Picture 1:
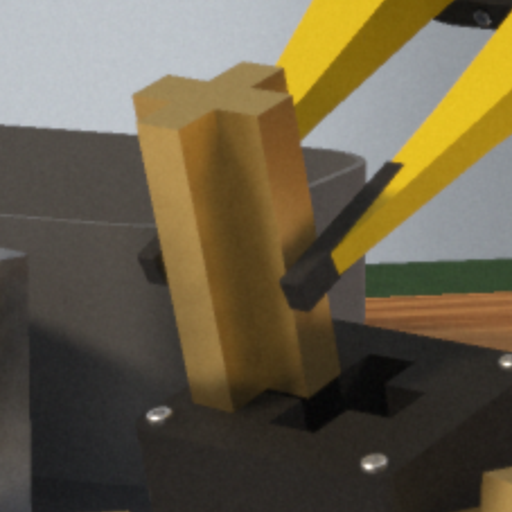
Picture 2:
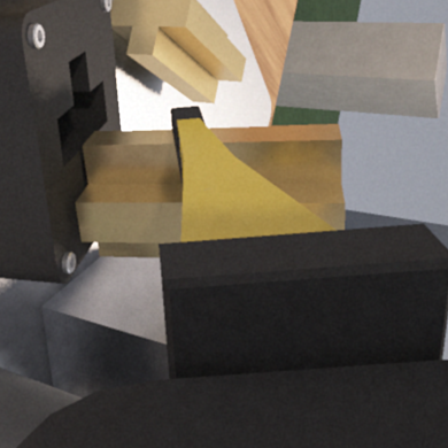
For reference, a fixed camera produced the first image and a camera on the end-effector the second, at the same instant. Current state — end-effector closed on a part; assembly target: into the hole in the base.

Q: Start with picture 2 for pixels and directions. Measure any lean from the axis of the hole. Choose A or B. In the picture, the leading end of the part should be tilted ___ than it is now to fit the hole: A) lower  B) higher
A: B
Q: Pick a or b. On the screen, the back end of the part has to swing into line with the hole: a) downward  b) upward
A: a
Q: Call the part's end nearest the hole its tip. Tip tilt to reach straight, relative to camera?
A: 2° away from the camera.
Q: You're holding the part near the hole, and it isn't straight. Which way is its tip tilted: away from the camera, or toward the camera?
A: toward
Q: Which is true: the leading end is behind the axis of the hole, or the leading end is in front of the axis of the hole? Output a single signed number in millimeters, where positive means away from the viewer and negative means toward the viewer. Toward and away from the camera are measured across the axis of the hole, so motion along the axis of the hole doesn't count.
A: 8.5
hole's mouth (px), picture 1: (343, 392)
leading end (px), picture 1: (263, 371)
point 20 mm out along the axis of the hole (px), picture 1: (329, 308)
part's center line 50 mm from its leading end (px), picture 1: (224, 165)
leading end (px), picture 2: (97, 194)
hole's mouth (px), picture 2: (85, 120)
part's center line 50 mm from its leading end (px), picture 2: (275, 193)
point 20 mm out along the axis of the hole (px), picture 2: (155, 121)
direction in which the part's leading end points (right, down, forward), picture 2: [-0.97, 0.02, 0.25]
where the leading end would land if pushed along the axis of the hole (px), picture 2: (93, 194)
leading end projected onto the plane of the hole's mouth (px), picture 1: (264, 375)
